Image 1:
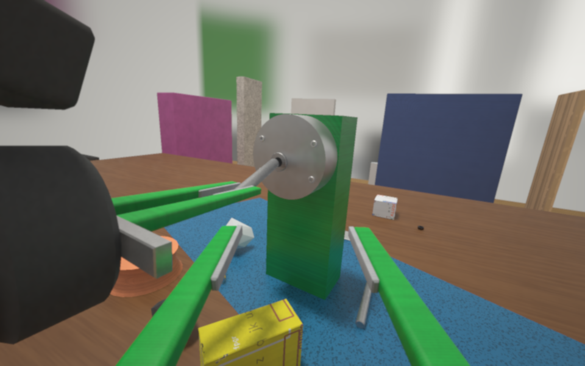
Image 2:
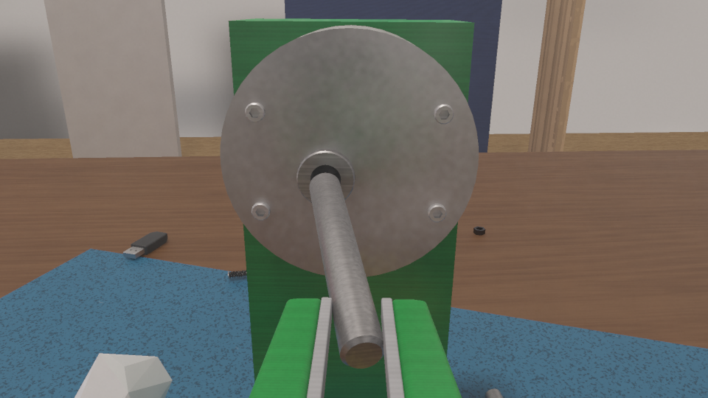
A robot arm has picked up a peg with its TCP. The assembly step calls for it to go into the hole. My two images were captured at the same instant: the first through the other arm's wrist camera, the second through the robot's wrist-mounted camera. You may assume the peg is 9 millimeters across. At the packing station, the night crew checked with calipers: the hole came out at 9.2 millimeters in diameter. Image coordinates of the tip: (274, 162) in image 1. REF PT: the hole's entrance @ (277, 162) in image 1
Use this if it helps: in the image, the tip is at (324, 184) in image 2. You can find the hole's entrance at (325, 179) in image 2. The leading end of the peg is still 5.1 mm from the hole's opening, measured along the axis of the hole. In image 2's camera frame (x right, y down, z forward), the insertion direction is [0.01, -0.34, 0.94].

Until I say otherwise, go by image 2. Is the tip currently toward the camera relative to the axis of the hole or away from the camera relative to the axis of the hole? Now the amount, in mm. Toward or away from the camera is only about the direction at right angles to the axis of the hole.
0.0 mm
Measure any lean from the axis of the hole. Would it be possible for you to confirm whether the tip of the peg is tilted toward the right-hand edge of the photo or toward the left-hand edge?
It is tilted toward the left-hand edge.
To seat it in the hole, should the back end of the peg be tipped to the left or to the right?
left
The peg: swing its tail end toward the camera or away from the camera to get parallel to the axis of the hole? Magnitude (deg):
toward, 10°
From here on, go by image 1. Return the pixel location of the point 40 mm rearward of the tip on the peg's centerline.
(253, 181)
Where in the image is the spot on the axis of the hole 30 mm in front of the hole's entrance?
(257, 166)
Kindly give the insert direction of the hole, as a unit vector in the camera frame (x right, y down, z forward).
[0.51, -0.19, 0.84]
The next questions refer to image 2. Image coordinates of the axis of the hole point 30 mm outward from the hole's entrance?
(318, 217)
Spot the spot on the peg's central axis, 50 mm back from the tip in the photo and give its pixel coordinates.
(352, 305)
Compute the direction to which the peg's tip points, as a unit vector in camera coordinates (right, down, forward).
[-0.17, -0.53, 0.83]
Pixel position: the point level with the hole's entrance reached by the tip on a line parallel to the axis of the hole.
(325, 179)
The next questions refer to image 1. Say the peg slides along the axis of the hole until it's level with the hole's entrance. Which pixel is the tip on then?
(277, 162)
